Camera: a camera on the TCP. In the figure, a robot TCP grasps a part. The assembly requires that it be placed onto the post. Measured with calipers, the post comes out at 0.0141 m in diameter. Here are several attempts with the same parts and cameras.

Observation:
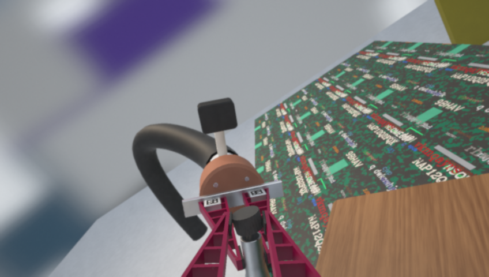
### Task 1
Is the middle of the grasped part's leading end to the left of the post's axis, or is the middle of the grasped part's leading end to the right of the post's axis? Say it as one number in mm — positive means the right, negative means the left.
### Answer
0.5
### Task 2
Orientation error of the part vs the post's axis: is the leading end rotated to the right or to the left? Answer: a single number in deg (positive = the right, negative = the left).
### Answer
8
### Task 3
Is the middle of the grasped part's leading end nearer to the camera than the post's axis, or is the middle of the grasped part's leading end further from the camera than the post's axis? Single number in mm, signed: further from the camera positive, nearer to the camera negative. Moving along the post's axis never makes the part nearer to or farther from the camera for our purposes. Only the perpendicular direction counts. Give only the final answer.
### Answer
1.5
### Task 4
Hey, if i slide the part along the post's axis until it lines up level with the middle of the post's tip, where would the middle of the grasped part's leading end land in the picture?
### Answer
[251, 235]

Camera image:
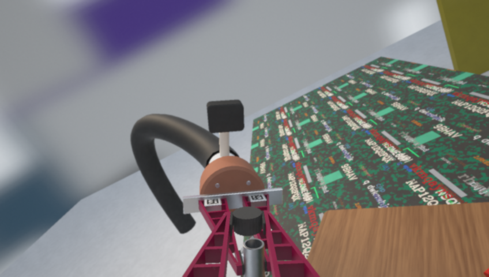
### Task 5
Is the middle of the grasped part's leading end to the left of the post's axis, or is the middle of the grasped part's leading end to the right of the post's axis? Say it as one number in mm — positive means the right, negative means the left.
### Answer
-3.6
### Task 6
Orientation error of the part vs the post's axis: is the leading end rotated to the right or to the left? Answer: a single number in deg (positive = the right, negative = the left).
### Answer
0
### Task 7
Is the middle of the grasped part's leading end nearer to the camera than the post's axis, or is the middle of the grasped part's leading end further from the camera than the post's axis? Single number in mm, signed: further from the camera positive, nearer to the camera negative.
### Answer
-0.7
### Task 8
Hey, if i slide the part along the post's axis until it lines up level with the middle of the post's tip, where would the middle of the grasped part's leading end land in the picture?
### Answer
[248, 244]

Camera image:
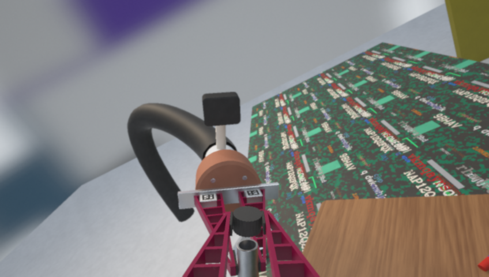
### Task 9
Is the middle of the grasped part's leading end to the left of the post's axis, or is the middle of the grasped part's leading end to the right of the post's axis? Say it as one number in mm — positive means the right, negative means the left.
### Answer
0.1
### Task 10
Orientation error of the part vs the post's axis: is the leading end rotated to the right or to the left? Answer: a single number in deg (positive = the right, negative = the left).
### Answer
-4
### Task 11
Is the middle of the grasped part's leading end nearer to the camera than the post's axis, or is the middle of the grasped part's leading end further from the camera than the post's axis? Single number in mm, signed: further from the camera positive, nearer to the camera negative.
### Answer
2.2
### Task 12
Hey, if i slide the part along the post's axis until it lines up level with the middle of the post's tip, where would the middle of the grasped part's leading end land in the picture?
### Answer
[247, 242]
